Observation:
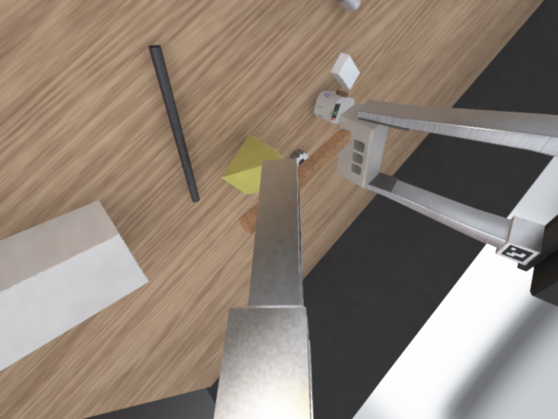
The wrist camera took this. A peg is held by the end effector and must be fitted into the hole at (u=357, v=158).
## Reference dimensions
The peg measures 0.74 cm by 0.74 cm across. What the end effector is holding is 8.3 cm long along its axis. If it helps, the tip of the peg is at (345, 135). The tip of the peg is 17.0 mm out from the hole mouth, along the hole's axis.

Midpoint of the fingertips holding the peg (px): (283, 185)
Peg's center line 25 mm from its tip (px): (320, 157)
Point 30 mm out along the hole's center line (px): (330, 182)
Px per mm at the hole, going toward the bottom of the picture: 1.4
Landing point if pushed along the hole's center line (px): (362, 121)
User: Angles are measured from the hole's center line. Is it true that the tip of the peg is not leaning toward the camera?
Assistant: Yes
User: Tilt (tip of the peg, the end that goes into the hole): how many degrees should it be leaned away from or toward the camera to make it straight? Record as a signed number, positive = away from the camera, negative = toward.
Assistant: -4°
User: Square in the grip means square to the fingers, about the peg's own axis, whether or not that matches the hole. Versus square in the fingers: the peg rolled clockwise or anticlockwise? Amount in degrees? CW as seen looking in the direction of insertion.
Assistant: Unclear from this view: probably between 12° clockwise and 21° anticlockwise. A closer look or another angle would help.
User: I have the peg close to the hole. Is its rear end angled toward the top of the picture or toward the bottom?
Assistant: Bottom
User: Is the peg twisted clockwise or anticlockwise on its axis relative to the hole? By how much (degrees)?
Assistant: Unclear from this view: somewhere between 27° clockwise and 6° anticlockwise. I'd look again from closer, or from another side.
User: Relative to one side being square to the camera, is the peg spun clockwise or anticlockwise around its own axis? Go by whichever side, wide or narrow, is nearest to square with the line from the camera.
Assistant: Anticlockwise
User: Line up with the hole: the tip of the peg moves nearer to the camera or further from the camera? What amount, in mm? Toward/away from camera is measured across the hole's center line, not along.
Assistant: 25.4 mm further
